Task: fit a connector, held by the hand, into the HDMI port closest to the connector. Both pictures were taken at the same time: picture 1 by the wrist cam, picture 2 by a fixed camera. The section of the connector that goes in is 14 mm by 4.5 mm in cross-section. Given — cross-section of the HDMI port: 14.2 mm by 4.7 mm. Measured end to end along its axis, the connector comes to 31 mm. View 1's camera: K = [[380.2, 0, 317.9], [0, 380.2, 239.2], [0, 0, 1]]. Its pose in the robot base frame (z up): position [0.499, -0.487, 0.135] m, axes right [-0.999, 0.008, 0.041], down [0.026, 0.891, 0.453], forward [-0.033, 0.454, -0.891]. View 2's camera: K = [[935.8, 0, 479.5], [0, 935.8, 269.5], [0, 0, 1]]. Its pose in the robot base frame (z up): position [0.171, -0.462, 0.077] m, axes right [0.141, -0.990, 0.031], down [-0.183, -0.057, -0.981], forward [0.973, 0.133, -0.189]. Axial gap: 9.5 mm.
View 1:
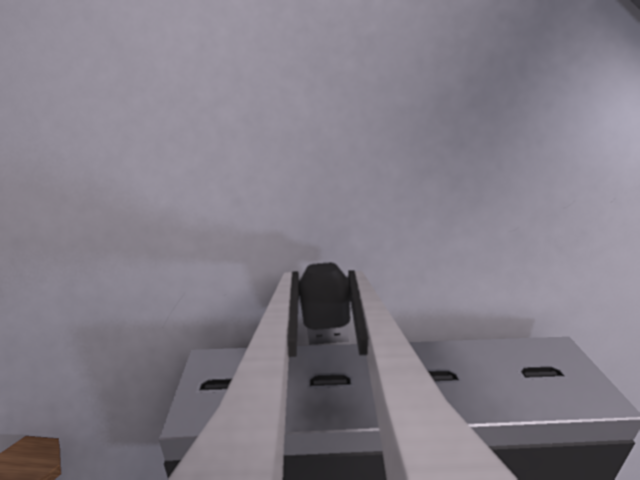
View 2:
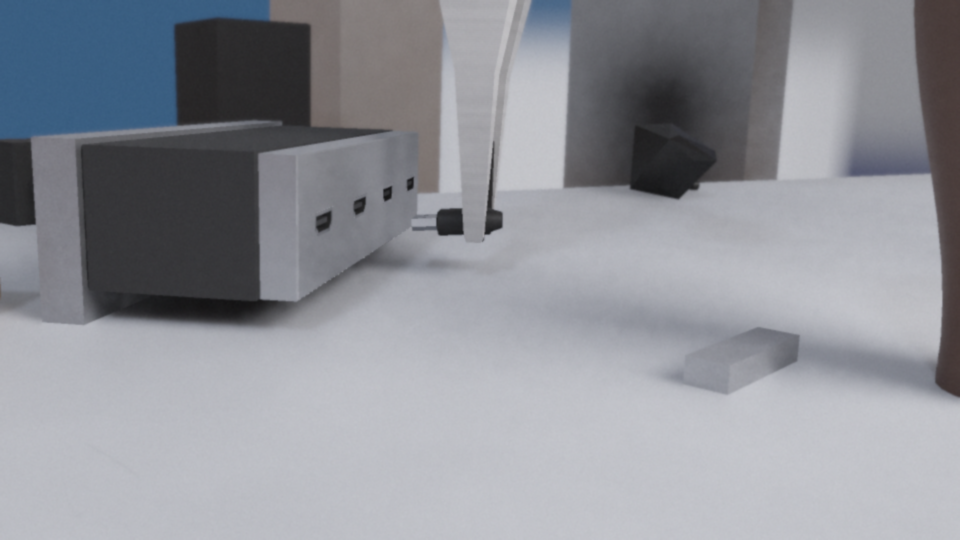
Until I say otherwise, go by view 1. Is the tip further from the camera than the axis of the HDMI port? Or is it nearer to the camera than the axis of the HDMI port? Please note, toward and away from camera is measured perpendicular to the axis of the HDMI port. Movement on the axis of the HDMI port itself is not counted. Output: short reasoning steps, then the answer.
View 1: tip at [328, 339], HDMI port at [330, 380]
View 2: tip at [413, 223], HDMI port at [387, 193]
Let g be the gap along the axis, d the offset away from view 1's camera, and s the offset to the right in view 1
s ≈ -0.6 mm
In view 1 it looks 13.7 mm out along the axis: 0.68 g + 0.73 d = 13.7
In view 2 it looks 9.5 mm out along the axis: 0.97 g + 0.01 d - 0.23 s = 9.5
Solving: g = 9.5 mm, d = 9.9 mm
=> further
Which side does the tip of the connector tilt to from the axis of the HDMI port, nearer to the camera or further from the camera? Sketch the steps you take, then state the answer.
Tip at [328, 339]
30 mm back along its center line: [322, 271]
If it were straight, that would be at [329, 266]
The difference has a component of 4.0 px nearer to the camera
At about 1.64 px/mm, that's 4.0 / 1.64 = 2.4 mm
Its back end leans asin(2.4 / 30) = 5° that way, so its tip points further from the camera
=> further
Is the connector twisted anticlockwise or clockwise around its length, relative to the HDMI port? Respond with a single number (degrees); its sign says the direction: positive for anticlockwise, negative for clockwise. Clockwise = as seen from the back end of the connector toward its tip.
-1
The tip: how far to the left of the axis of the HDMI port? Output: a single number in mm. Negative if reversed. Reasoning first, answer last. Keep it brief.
Tip at [328, 339], HDMI port at [330, 380]
Gap along the axis ≈ 9.5 mm
Pushed straight in, it lands at [328, 359]
Its miss has a component of 1.6 px to the left
Scale that way ≈ 2.81 px/mm
Offset = 1.6 / 2.81 = 0.6 mm
=> +0.6
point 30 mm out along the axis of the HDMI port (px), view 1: [330, 309]
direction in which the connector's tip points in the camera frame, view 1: [0.08, 0.85, 0.52]
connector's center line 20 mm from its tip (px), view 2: [470, 221]
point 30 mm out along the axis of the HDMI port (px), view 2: [471, 197]
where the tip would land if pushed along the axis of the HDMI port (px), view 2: [387, 221]
